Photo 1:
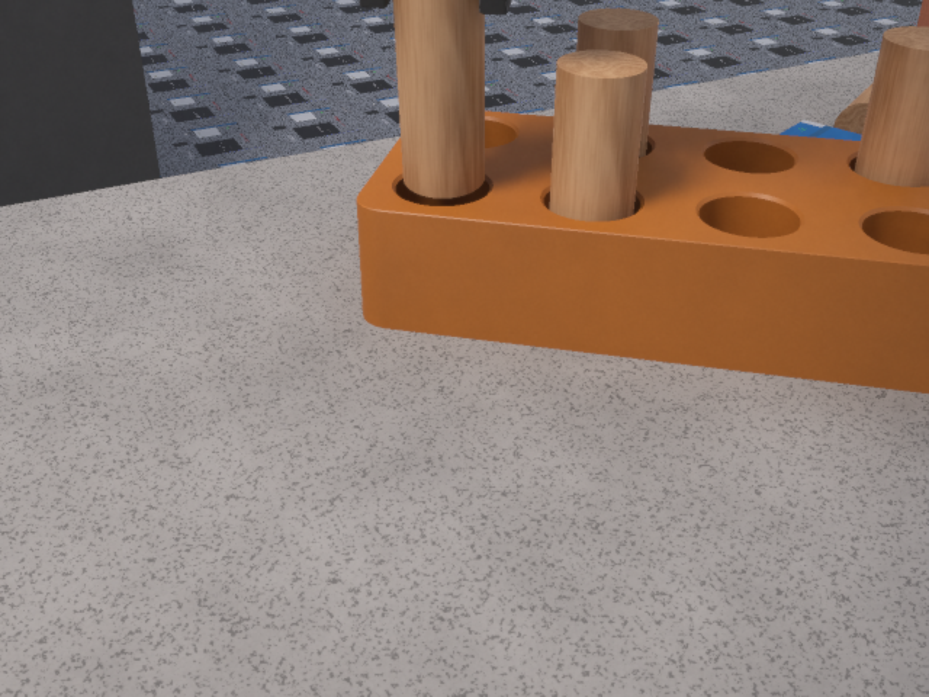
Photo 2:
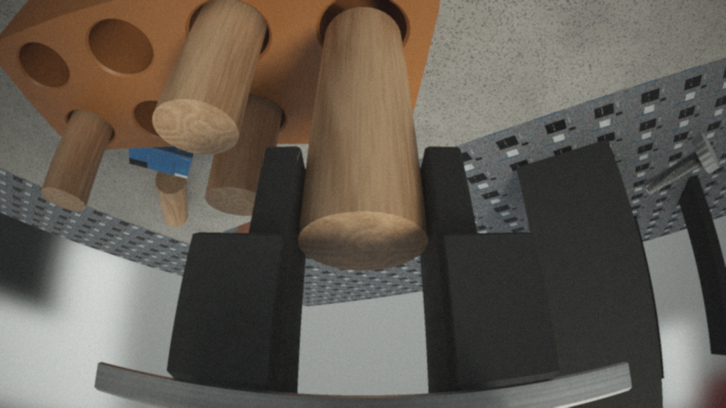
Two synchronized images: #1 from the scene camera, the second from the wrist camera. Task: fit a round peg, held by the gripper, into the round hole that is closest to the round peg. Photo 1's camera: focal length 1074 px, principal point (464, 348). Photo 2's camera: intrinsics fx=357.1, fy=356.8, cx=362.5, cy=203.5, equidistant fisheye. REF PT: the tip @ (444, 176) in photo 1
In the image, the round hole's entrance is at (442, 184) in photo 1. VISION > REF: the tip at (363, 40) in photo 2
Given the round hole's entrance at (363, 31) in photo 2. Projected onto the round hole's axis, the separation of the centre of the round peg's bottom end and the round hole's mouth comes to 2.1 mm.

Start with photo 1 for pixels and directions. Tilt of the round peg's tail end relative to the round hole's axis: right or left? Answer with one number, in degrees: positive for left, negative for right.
1

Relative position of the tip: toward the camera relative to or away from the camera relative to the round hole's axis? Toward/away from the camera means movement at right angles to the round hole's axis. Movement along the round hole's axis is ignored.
Away

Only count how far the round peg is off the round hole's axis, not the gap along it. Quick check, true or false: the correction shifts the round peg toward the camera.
True

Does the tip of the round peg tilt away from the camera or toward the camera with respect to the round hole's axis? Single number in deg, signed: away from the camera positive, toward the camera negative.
8

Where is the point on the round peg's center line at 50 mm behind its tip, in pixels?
(440, 42)

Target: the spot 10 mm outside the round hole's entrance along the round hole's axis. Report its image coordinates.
(442, 158)

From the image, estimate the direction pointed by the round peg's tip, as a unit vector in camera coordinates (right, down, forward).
[0.01, 0.77, 0.64]

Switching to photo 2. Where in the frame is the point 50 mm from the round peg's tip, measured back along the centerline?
(363, 132)

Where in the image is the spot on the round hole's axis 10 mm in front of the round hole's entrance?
(363, 48)

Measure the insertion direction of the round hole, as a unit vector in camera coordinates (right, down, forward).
[-0.01, -0.90, 0.43]

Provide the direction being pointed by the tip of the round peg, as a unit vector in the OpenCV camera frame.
[0.00, -0.84, 0.55]

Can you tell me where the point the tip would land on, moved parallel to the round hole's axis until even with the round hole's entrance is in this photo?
(362, 37)

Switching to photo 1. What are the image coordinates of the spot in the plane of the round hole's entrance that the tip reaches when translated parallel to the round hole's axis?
(444, 181)

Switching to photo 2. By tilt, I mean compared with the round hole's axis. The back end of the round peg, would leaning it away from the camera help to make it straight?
Yes

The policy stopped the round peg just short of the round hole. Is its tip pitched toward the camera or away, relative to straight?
Its tip is pitched away from the camera.
